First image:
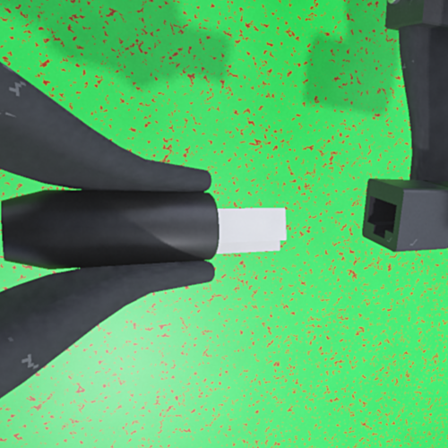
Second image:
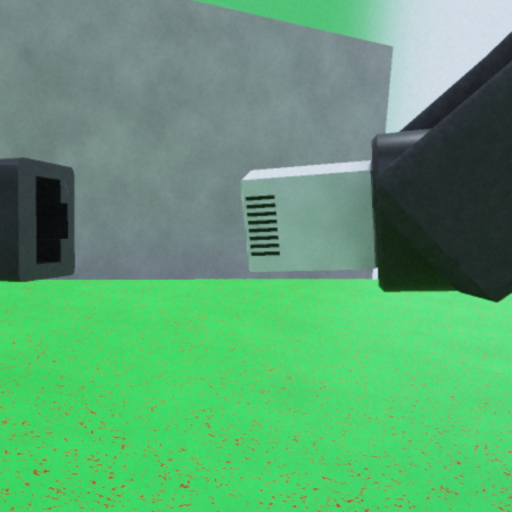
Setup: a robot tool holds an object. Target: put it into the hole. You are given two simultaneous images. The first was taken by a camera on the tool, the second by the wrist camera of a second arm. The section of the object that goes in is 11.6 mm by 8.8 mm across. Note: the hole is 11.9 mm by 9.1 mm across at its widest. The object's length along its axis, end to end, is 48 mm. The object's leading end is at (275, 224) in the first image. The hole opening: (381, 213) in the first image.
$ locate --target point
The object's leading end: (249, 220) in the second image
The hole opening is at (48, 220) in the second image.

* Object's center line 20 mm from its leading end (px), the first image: (180, 227)
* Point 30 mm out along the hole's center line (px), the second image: (265, 218)
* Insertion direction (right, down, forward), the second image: [-0.94, 0.00, 0.35]
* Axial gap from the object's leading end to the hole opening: 2.75 cm
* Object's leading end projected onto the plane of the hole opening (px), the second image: (57, 222)
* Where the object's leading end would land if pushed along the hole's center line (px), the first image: (379, 222)
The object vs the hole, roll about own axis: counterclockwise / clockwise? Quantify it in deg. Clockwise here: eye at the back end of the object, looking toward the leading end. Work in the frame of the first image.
15 deg counterclockwise
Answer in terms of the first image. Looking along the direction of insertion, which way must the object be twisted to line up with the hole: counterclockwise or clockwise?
clockwise
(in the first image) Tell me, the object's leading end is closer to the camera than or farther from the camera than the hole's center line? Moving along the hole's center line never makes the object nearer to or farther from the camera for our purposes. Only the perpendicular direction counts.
Farther
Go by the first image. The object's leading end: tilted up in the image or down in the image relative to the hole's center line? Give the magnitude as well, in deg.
0 deg
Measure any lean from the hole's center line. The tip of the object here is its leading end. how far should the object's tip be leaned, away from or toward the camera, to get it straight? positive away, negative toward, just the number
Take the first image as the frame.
-3°
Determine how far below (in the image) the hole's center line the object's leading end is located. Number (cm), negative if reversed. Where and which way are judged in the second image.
0.03
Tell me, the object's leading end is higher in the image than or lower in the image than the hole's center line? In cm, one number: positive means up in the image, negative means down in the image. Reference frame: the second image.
-0.03
